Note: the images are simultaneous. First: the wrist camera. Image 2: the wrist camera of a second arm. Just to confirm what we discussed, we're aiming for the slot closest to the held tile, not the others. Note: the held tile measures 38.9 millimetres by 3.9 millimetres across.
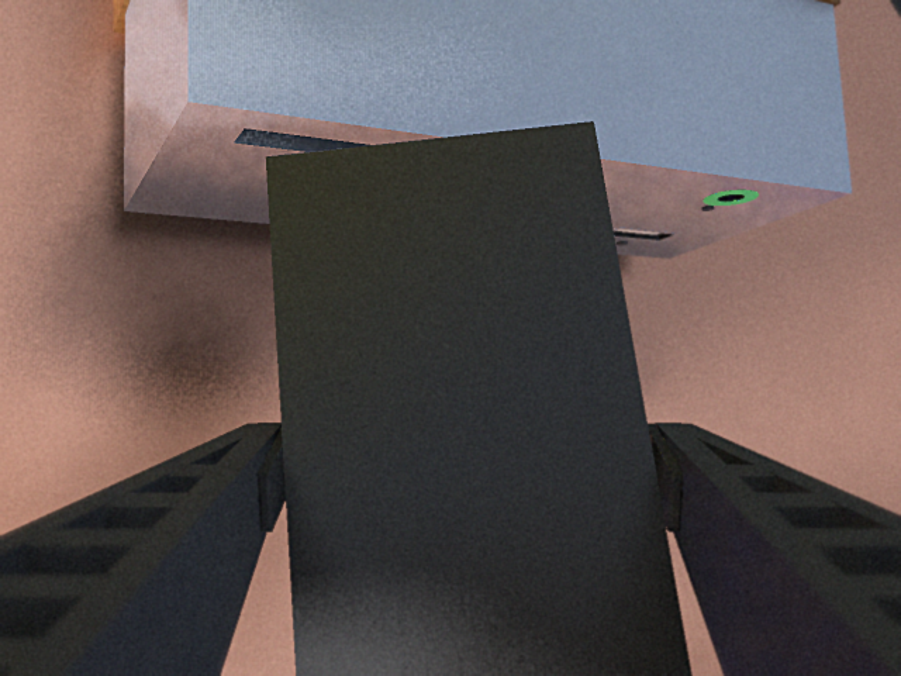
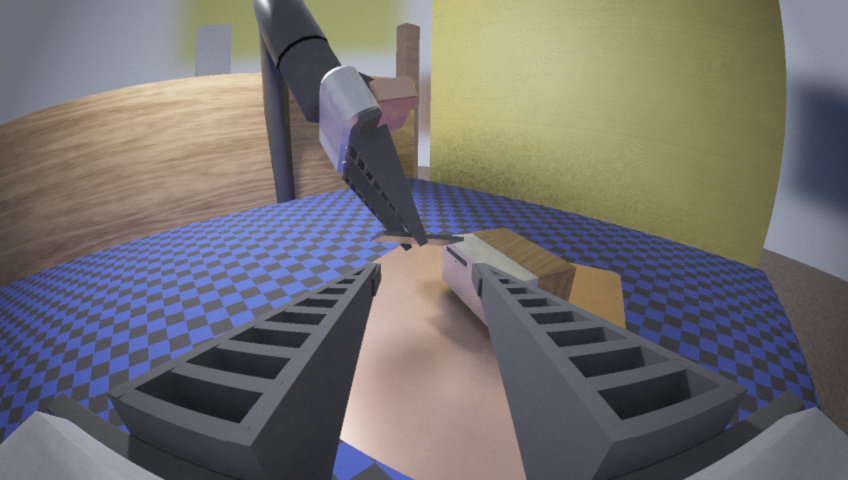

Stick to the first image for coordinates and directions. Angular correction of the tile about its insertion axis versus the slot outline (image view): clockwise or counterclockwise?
clockwise

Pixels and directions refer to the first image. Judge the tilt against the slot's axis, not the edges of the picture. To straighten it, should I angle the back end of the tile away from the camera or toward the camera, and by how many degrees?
Away from the camera, 10 degrees

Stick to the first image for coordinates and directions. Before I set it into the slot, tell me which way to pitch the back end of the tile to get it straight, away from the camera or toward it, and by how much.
Away from the camera by 10°

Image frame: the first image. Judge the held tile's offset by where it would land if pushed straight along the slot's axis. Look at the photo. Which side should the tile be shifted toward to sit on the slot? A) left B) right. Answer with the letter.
A

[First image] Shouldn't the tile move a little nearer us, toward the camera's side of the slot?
No

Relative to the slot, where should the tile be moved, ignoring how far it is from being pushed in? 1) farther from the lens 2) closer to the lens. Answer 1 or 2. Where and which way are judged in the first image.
1

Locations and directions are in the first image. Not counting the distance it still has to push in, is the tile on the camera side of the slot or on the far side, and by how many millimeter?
On the camera side, 13.3 mm.

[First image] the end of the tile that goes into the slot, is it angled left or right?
left
